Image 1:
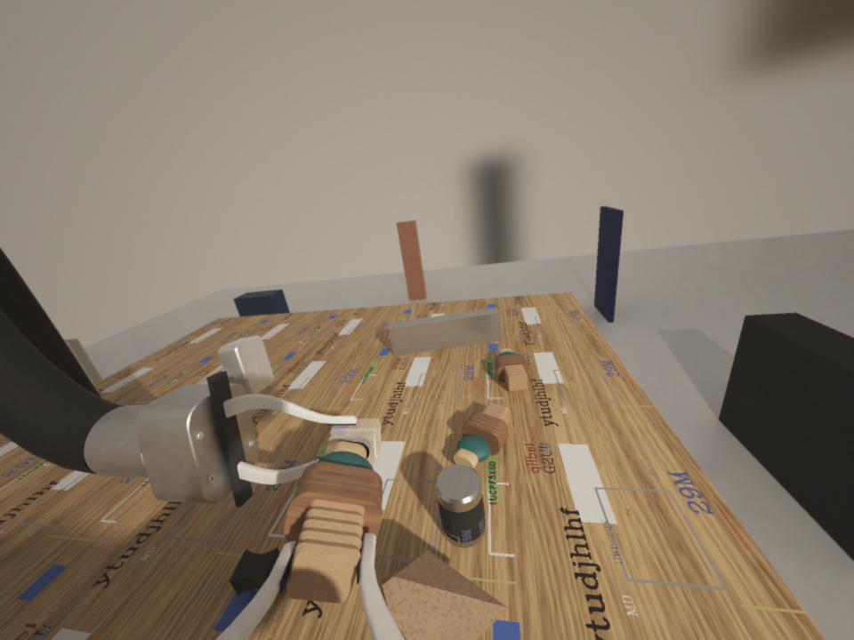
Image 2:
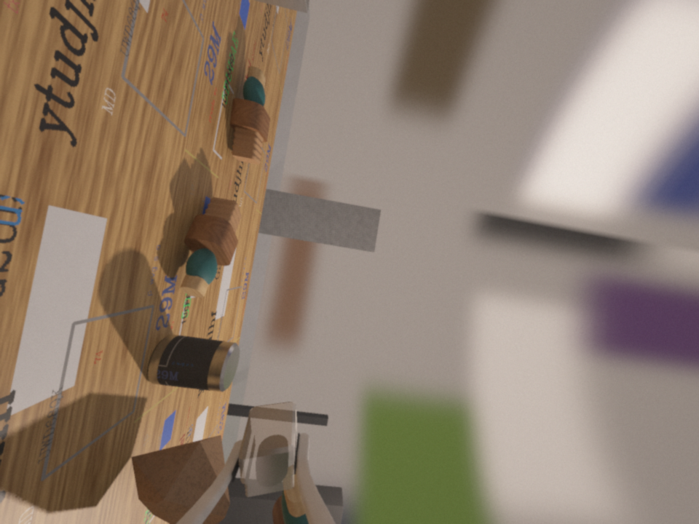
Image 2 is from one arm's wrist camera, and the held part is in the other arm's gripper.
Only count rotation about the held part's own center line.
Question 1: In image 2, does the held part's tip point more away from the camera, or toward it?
Toward

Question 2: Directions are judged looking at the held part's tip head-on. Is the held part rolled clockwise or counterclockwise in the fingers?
Counterclockwise

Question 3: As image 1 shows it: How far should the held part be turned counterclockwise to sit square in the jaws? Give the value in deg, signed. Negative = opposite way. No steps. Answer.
16
